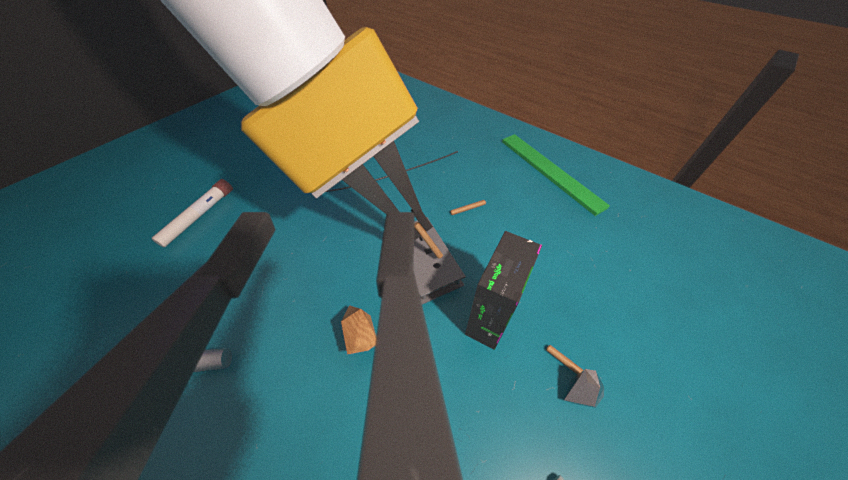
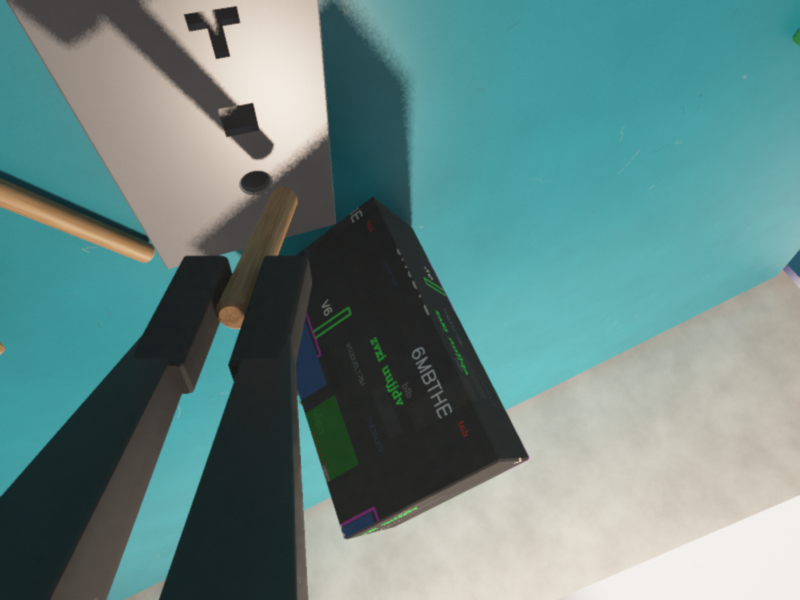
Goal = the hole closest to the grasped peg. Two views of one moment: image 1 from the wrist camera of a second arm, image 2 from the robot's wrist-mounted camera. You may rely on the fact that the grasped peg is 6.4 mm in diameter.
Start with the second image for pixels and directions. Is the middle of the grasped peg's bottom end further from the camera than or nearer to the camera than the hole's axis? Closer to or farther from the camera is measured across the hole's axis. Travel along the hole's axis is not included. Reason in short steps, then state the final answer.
The second image: tip at [284, 197], hole at [256, 183]
The first image: tip at [440, 256], hole at [436, 265]
Let g be the gap along the axis, d the offset away from the second image's camera, and s the offset to the right in the second image
s ≈ 5.4 mm
In the second image it looks 5.1 mm out along the axis: 0.72 g + 0.7 d - 0.02 s = 5.1
In the first image it looks 8.7 mm out along the axis: 0.54 g - 0.7 d + 0.47 s = 8.7
Solving: g = 9.0 mm, d = -1.8 mm
=> nearer
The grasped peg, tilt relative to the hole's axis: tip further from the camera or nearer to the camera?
further
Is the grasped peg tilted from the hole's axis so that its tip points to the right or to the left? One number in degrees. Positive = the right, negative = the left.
19
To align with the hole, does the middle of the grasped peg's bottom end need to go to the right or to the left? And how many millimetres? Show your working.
Tip at [284, 197], hole at [256, 183]
Gap along the axis ≈ 9.1 mm
Pushed straight in, it lands at [275, 171]
Its miss has a component of 21.9 px to the right
Scale that way ≈ 4.02 px/mm
Offset = 21.9 / 4.02 = 5.4 mm
=> 5.4 mm left
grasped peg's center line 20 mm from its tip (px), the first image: [430, 243]
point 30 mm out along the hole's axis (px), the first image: [437, 247]
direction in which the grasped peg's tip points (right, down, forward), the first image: [0.51, 0.67, 0.54]
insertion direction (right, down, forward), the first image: [0.01, 0.60, 0.80]
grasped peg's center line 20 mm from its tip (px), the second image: [267, 237]
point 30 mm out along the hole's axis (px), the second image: [288, 276]
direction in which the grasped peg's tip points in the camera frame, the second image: [0.00, -0.59, 0.81]
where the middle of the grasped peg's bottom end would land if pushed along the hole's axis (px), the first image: [440, 261]
